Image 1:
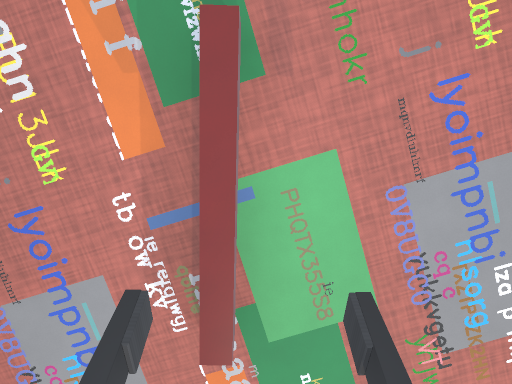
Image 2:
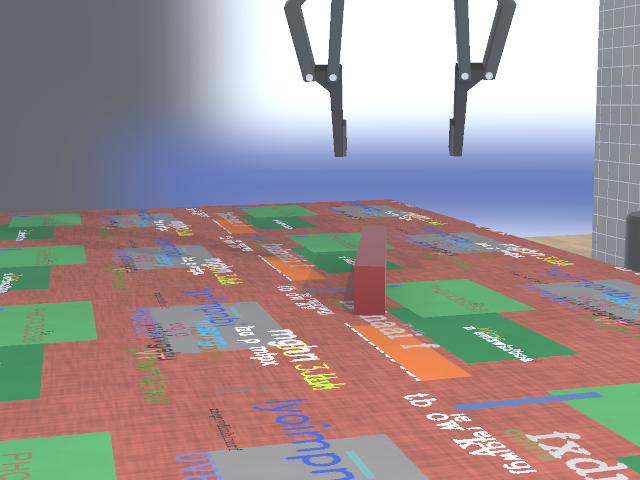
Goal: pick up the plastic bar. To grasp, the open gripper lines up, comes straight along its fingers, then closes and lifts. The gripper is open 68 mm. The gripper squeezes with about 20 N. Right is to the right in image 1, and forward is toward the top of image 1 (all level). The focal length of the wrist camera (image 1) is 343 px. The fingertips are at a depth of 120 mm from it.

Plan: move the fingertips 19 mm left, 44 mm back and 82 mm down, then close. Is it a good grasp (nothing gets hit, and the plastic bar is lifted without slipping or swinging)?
Yes.
